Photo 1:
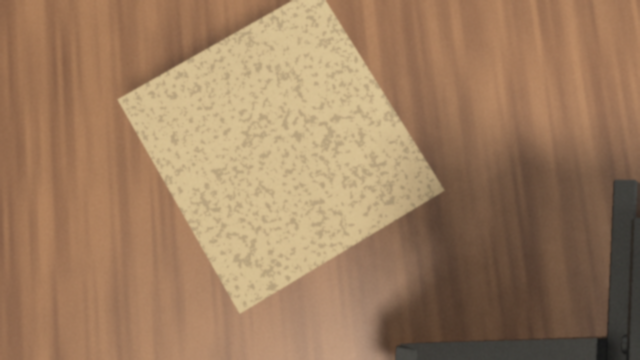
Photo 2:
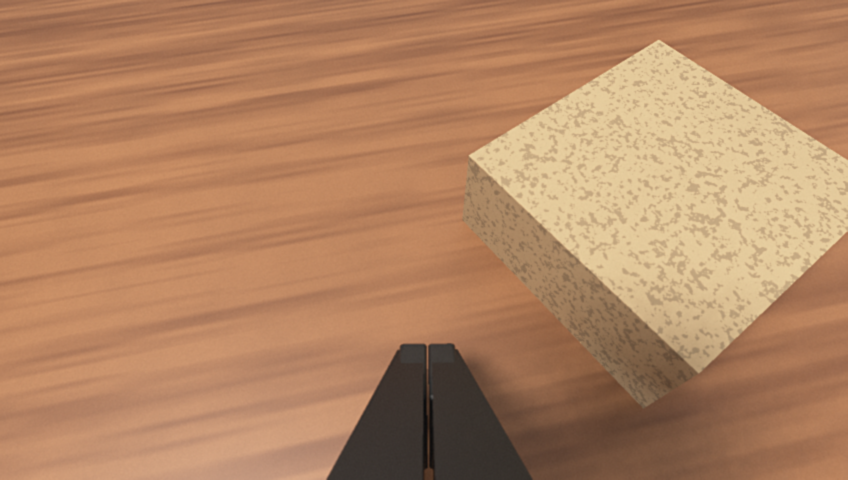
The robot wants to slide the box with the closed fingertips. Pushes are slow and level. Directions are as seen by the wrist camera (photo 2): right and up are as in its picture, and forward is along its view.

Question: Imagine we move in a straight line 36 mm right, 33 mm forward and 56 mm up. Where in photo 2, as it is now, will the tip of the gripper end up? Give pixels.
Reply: [543, 166]

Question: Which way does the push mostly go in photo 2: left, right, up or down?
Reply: up

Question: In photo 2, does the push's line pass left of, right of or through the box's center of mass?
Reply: Left of it

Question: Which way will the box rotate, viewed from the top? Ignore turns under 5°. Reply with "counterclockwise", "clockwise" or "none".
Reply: clockwise
